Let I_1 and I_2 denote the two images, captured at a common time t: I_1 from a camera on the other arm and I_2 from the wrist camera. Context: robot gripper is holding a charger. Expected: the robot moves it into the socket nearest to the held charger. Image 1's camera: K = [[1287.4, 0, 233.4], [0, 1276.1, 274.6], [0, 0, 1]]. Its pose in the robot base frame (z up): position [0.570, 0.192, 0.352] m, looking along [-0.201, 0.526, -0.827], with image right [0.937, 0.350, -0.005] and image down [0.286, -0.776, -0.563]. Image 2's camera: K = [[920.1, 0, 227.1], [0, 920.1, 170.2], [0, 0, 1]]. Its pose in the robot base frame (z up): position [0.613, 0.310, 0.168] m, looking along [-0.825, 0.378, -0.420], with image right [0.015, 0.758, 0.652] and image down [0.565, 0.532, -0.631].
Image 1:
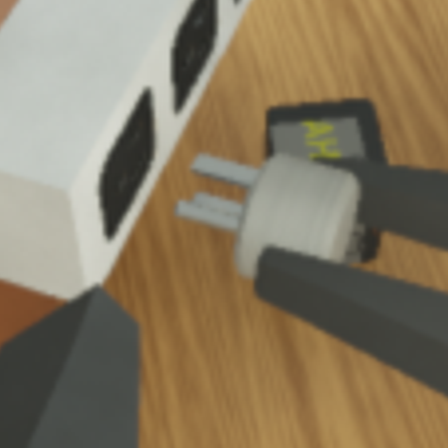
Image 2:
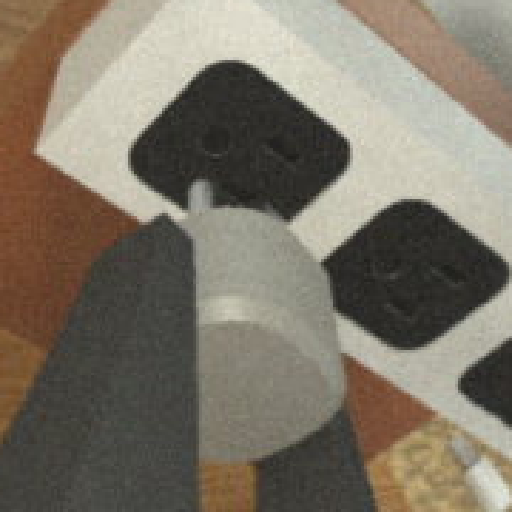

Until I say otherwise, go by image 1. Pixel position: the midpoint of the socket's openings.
x=129, y=165

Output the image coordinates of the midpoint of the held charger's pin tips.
x=185, y=194

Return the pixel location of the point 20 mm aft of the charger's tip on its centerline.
x=261, y=215

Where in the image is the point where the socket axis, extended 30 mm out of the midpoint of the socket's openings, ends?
x=240, y=197

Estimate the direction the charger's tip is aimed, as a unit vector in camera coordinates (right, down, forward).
[-0.94, -0.28, 0.20]

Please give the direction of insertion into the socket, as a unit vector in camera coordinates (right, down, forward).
[-0.94, -0.29, 0.20]

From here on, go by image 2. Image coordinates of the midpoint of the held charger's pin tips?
x=224, y=212

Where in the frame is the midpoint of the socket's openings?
x=239, y=159

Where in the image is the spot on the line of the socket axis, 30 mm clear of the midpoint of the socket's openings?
x=244, y=264

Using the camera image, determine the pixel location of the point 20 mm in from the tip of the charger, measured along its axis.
x=227, y=291

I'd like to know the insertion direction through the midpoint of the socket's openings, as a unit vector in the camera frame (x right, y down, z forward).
[-0.01, -0.56, 0.83]

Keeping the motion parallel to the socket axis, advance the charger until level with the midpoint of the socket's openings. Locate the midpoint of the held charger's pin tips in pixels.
x=223, y=160

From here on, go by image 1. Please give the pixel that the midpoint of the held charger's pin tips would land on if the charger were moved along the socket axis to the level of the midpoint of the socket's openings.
x=126, y=176

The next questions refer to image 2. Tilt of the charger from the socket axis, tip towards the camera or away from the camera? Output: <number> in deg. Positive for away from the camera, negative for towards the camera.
0

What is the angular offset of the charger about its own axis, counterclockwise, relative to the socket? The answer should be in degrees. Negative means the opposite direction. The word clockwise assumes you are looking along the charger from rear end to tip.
-12

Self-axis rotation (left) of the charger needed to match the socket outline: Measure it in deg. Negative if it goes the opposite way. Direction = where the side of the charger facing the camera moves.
+12

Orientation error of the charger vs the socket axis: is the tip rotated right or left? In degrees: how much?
1 degree left

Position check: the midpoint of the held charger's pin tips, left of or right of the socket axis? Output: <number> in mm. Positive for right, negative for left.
-3

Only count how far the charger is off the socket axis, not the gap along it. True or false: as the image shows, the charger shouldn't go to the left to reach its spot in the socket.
True
